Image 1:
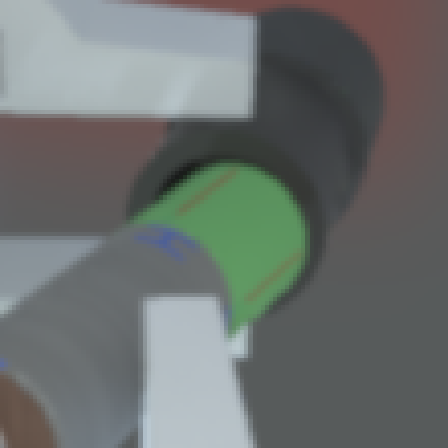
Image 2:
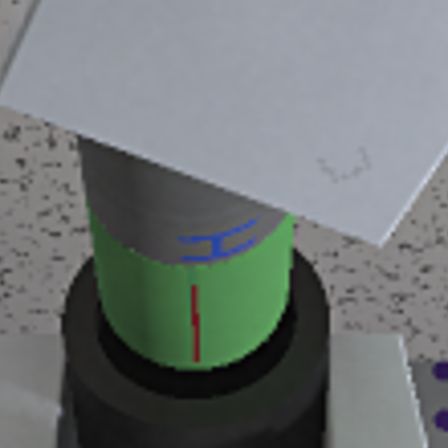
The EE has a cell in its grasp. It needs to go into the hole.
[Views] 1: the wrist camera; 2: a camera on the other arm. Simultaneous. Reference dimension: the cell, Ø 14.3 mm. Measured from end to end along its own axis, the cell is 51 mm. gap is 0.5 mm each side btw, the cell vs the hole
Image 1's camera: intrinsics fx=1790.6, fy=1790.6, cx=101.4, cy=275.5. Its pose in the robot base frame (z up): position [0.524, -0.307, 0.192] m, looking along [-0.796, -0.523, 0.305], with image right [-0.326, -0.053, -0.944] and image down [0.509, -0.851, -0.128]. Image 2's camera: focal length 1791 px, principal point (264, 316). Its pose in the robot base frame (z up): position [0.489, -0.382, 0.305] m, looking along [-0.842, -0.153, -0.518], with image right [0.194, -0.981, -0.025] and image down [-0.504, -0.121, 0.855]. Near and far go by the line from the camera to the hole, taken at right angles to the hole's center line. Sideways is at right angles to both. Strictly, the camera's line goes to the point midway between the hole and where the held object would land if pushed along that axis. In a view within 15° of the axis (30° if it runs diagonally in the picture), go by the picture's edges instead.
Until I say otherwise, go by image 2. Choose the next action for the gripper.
Swing the cell's tail end 13.9 degrees to the far side, pivoting on its leading end. Move the cell 1.9 mm to the near side. Then push it straight in.
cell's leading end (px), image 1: (240, 232)
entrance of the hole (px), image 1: (224, 227)
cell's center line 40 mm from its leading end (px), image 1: (45, 391)
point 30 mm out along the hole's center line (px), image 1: (165, 339)
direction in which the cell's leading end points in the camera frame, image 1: [0.46, -0.34, 0.82]
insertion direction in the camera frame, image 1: [0.23, -0.34, 0.91]
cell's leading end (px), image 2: (194, 283)
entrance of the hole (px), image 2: (196, 316)
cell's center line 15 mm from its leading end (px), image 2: (191, 191)
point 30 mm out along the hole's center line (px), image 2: (181, 24)
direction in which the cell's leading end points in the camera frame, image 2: [-0.02, 0.40, 0.92]
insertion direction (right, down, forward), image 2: [0.00, 0.60, 0.80]
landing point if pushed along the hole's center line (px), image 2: (194, 296)
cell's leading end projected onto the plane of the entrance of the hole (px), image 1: (242, 227)
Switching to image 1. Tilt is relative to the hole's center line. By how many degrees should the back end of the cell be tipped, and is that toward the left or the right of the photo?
12.0°, toward the right.
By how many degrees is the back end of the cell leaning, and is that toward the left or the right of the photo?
12.0°, toward the left.
